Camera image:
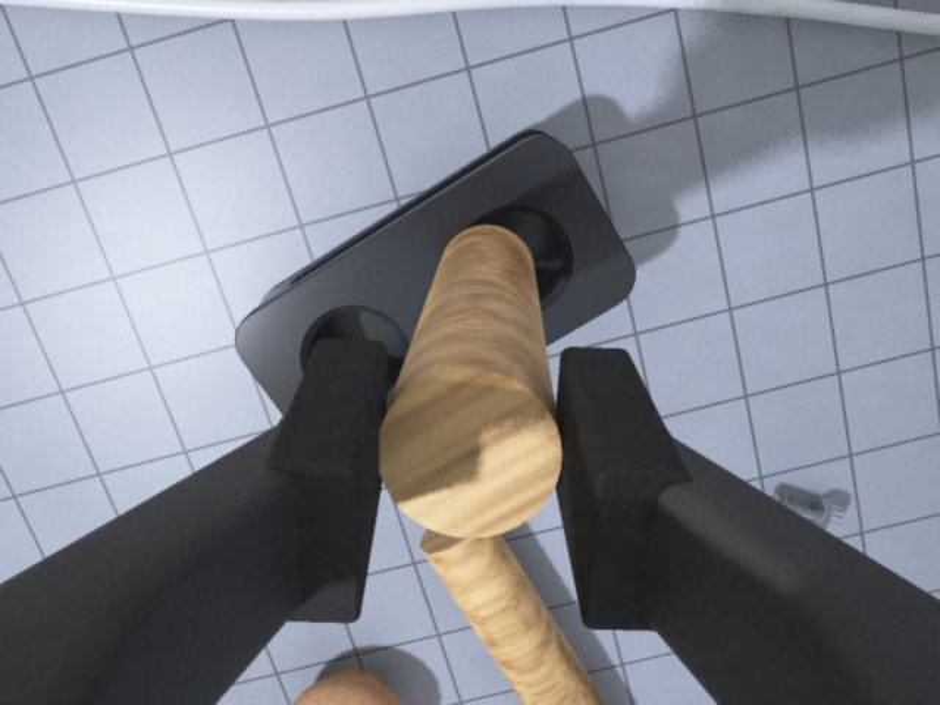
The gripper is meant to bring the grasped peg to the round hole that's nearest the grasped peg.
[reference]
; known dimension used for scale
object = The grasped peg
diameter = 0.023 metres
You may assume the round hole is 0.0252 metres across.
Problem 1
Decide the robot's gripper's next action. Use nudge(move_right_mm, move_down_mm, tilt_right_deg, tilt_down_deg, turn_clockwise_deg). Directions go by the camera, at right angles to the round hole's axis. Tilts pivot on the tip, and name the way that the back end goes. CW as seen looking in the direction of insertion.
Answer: nudge(7.4, -0.8, 3, 0, 0)

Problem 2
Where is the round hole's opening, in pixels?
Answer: (515, 262)

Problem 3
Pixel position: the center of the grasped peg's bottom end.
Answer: (486, 271)

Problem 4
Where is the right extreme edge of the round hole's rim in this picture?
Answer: (565, 262)

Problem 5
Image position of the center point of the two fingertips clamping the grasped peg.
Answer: (471, 407)

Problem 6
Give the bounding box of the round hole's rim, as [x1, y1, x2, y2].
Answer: [465, 213, 564, 311]

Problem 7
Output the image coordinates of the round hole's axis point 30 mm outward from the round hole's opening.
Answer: (524, 291)

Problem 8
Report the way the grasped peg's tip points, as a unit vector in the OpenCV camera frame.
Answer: [0.04, -0.31, 0.95]

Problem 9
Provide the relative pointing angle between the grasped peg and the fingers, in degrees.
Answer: 5 degrees

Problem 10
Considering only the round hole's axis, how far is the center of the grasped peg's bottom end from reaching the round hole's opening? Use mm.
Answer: Hard to tell from nearly end-on: about 0 to 13 mm. A side view would settle it.

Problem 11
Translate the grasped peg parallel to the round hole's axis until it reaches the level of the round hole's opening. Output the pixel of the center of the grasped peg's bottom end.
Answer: (486, 266)
